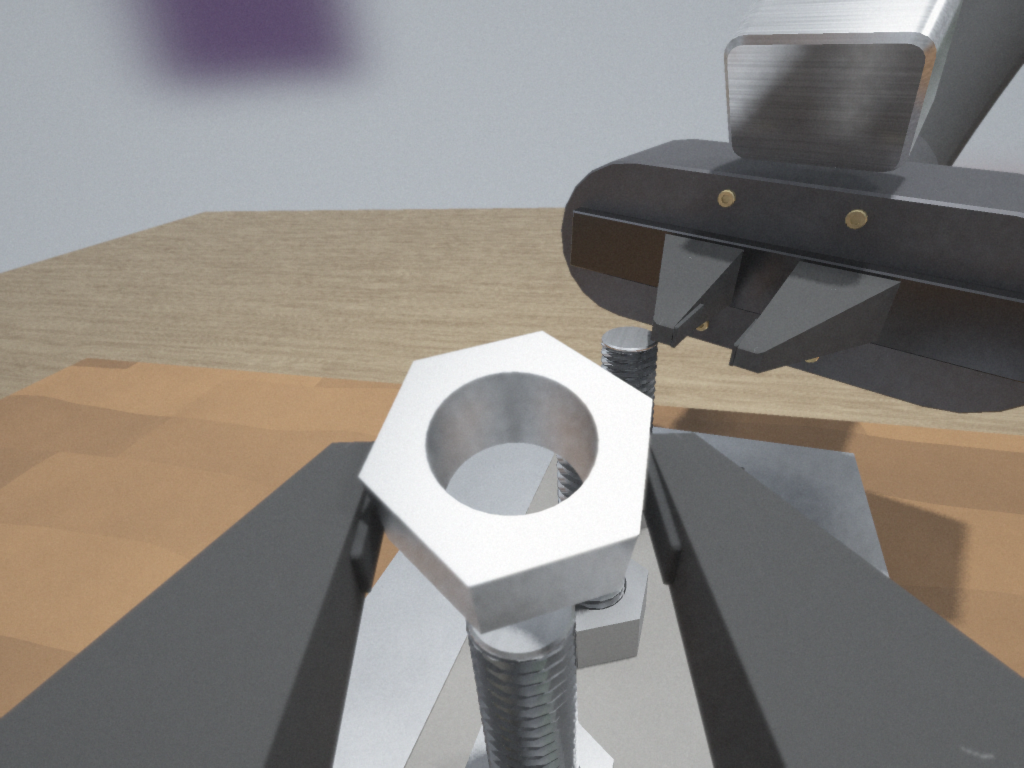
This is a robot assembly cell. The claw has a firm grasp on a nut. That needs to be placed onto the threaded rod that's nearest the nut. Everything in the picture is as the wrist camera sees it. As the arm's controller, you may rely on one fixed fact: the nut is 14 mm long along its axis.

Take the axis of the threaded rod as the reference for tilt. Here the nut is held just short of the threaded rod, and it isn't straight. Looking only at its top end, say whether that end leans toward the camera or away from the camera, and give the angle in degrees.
Toward the camera, 21°

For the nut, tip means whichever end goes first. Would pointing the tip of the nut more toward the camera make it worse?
No

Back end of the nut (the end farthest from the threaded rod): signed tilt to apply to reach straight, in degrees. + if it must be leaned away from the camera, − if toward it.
21°

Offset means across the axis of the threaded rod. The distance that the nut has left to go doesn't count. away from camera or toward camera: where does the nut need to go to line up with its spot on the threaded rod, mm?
away from camera, 3 mm

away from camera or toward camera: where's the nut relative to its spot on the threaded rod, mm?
toward camera, 3 mm
